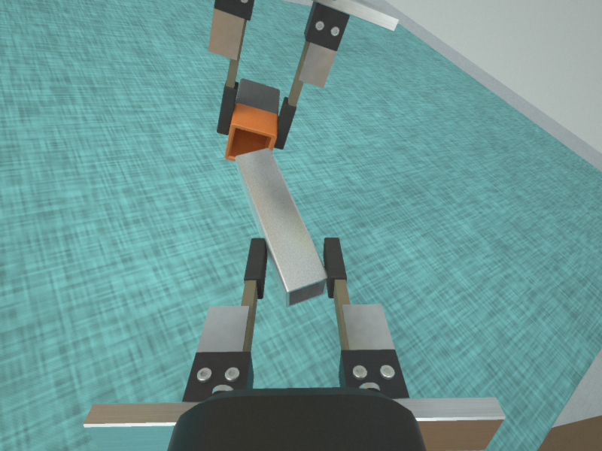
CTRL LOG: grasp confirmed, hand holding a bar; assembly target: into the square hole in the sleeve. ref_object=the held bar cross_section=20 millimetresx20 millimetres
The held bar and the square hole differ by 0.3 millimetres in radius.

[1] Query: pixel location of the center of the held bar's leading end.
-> [254, 164]
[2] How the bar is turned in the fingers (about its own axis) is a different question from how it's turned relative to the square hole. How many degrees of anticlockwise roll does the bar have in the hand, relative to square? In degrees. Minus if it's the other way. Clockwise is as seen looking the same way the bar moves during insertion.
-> -1
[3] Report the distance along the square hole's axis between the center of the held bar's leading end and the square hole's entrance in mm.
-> 13 mm
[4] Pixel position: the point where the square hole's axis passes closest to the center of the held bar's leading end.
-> [247, 162]
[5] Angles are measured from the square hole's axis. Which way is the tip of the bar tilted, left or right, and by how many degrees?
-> Left, 22 degrees
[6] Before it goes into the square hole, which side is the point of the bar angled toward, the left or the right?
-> It's angled toward the left.
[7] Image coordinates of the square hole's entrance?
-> [249, 147]
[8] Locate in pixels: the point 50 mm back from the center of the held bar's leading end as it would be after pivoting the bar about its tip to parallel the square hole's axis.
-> [245, 234]
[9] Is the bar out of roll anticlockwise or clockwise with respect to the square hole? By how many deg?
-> anticlockwise, 18°
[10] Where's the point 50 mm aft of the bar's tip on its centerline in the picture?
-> [283, 236]
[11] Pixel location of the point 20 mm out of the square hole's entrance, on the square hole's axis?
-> [246, 170]
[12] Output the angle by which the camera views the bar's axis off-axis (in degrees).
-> 48°
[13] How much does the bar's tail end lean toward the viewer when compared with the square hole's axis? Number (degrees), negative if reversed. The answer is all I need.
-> -2
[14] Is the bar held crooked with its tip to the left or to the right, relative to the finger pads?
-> left
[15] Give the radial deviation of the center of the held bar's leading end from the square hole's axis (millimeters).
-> 4 mm
